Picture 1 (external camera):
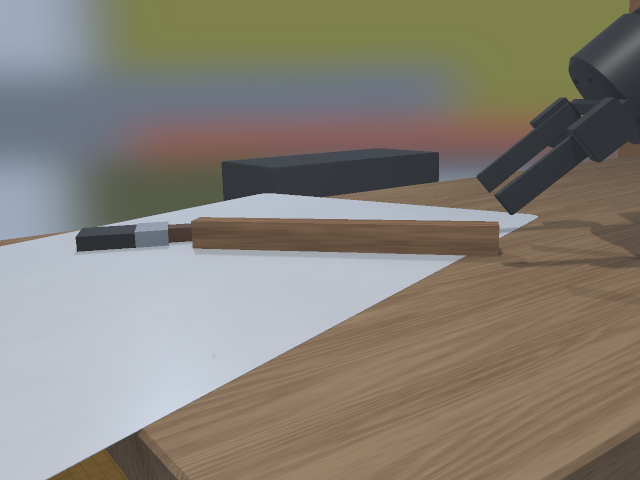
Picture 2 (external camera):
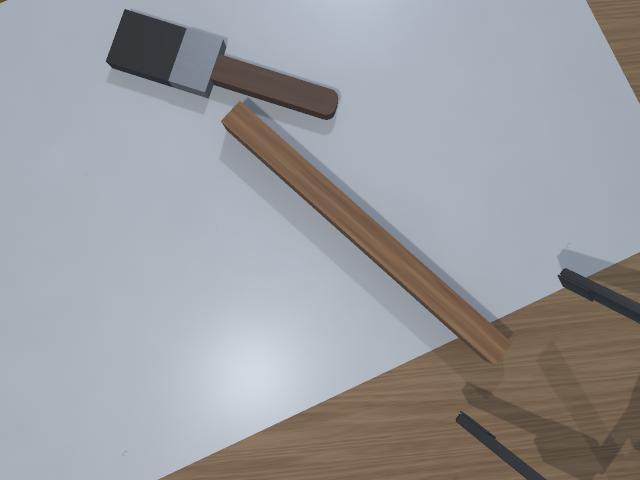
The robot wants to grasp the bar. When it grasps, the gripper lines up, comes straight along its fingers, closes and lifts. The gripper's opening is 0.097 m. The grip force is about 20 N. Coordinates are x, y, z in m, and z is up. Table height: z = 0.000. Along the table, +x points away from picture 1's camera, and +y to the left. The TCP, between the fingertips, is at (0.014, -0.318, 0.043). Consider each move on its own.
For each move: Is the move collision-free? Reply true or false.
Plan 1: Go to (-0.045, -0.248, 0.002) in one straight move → false
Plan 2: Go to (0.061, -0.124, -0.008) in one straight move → false
